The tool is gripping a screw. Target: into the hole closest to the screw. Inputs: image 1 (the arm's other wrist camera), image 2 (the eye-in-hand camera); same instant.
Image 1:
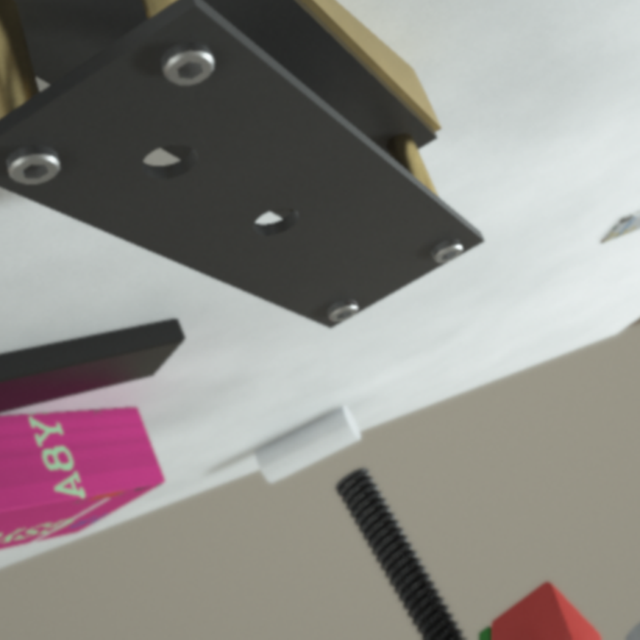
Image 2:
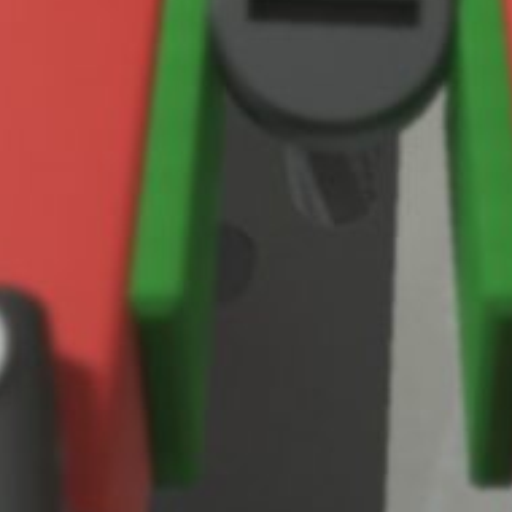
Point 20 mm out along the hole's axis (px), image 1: (321, 346)
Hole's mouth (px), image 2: (216, 263)
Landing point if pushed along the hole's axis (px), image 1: (265, 234)
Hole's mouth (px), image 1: (276, 222)
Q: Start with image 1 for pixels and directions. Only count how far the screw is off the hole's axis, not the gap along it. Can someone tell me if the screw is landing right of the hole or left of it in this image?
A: It's landing left of it.
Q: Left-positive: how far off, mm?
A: 2 mm
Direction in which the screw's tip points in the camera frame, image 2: [0.00, 0.23, 0.97]
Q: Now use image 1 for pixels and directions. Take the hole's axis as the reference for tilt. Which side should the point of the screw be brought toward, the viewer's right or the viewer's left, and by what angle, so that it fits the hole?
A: The viewer's right, 10°
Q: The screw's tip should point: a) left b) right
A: b
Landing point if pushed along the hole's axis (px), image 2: (252, 250)
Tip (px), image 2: (334, 187)
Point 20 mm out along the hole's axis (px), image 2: (247, 236)
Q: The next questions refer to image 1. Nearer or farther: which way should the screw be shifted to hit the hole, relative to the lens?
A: Nearer
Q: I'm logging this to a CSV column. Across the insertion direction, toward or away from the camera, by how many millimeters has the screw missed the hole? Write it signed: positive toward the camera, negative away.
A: -2
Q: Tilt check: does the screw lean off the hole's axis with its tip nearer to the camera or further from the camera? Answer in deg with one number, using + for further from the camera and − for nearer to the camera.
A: 2
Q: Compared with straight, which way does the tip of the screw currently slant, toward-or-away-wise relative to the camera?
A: Away from the camera
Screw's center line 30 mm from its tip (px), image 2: (333, 49)
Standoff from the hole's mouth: 38 mm
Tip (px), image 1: (351, 477)
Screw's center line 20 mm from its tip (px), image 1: (432, 618)
